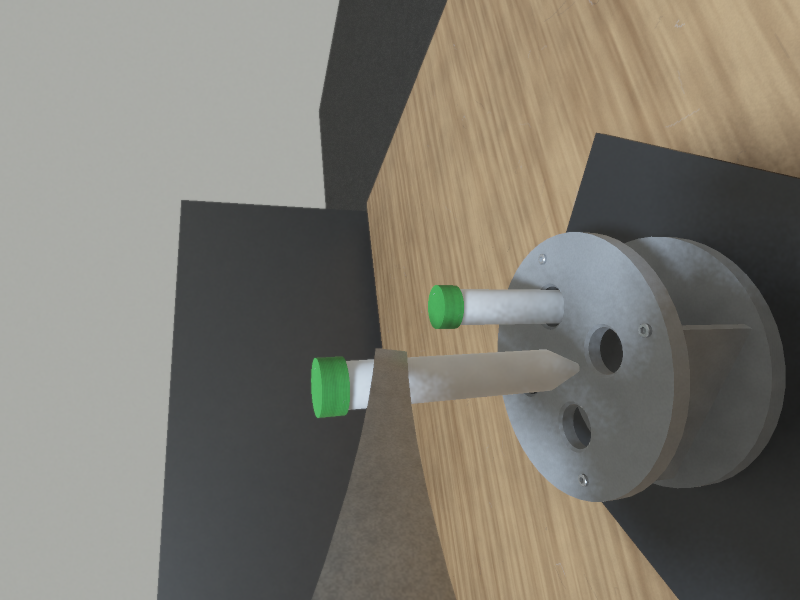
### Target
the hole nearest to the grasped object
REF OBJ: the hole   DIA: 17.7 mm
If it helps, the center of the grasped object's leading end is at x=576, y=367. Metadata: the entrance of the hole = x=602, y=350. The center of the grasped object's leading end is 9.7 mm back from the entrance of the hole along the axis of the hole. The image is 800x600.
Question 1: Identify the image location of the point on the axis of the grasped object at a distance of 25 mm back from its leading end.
x=518, y=372

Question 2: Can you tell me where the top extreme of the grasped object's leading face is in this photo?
x=575, y=362

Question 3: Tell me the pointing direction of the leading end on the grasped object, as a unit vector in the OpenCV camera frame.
[0.94, -0.01, 0.35]

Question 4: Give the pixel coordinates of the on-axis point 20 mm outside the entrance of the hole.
x=556, y=352

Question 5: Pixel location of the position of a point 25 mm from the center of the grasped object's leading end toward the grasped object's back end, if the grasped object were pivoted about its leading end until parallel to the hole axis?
x=516, y=370

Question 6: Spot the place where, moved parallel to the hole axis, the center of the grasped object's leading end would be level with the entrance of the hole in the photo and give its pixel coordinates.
x=597, y=366

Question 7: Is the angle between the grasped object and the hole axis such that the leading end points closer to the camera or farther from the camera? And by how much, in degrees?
2.1 degrees farther

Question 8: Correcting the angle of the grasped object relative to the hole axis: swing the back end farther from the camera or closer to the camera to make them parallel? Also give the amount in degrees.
2.1 degrees farther

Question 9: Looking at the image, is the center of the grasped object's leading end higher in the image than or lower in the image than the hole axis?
Lower

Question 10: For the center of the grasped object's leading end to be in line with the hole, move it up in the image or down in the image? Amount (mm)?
5.7 mm up

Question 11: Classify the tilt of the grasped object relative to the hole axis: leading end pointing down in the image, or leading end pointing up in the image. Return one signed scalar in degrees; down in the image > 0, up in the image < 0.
-1.1

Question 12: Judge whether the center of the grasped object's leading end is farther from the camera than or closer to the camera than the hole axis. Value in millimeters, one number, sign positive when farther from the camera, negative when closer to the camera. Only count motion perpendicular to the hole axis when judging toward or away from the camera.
3.2

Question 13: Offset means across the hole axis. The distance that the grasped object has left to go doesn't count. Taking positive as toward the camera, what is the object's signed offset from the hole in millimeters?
-3.2 mm
